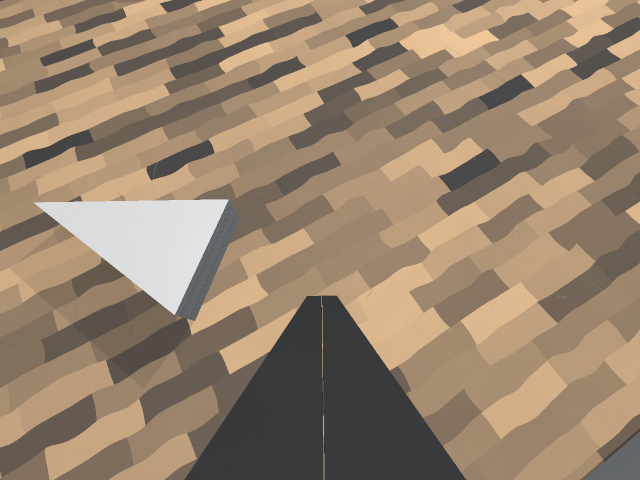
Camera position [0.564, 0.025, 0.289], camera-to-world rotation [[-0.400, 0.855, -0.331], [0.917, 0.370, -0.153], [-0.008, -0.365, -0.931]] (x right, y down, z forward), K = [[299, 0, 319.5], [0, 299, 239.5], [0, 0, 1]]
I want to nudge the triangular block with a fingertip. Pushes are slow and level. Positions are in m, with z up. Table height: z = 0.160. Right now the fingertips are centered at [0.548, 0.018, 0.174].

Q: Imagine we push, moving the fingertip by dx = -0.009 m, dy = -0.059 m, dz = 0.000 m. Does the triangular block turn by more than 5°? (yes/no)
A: yes

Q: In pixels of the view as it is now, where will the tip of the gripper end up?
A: [202, 229]

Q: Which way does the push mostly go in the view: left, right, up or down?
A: left

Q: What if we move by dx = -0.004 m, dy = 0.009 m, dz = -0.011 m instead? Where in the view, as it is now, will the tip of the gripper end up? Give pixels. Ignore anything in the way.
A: [345, 308]
